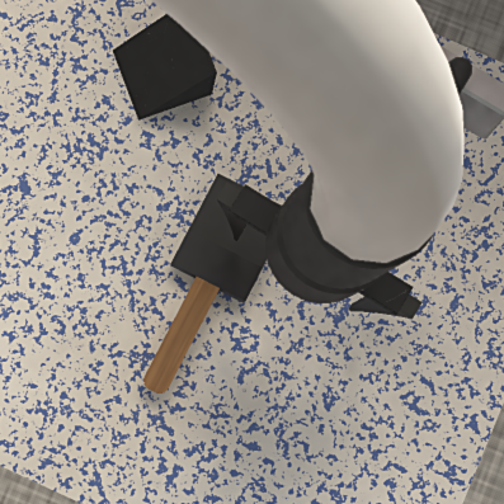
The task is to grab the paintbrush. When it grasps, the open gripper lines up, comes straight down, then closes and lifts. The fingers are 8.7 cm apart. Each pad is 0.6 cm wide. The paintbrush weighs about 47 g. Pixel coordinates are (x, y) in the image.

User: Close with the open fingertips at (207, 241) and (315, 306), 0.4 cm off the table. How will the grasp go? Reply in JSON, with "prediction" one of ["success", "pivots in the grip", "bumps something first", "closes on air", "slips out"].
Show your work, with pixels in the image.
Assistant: Way in: a finger hits the paintbrush at (206, 241).
Answer: {"prediction": "bumps something first"}
